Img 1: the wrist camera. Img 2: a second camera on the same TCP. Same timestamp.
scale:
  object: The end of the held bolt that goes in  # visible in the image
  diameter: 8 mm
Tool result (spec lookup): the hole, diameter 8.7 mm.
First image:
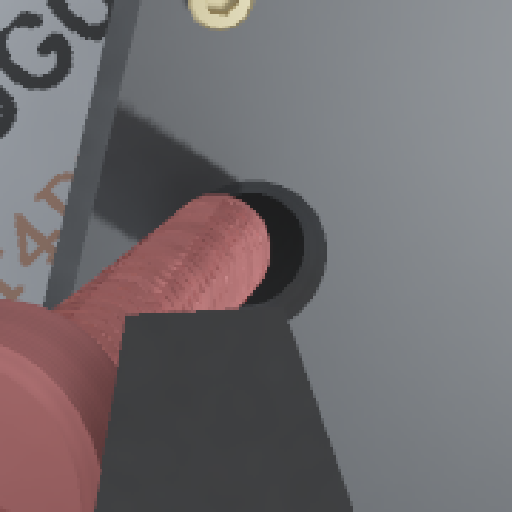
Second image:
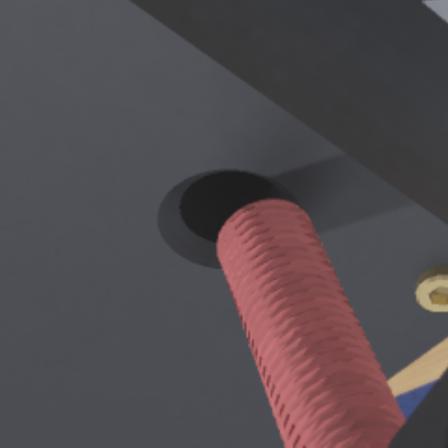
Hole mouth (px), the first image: (248, 258)
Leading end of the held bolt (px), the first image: (219, 248)
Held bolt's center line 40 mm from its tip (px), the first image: (7, 443)
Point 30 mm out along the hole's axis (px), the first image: (285, 463)
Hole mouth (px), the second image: (230, 220)
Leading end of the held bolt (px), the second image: (264, 237)
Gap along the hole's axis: 3.1 mm
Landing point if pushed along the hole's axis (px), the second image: (268, 212)
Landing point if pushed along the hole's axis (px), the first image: (216, 231)

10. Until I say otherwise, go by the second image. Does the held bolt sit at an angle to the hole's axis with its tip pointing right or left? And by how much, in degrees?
Left, 15 degrees

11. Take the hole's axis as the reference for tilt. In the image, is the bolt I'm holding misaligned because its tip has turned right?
No

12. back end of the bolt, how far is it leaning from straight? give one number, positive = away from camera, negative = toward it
-14°

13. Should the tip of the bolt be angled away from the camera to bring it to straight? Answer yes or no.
no

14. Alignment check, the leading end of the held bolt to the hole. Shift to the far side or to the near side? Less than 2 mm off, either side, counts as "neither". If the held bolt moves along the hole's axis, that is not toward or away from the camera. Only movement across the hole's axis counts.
neither

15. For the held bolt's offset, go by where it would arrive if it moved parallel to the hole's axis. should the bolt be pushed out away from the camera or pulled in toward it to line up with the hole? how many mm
pushed out away from the camera, 1.3 mm

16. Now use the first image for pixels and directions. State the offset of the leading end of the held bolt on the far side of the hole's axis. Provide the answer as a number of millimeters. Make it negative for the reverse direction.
-2.5

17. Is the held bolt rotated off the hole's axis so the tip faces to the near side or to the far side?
Far side

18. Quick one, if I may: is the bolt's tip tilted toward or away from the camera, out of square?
Away

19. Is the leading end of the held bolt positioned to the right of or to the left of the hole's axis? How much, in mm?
Left, 2.0 mm
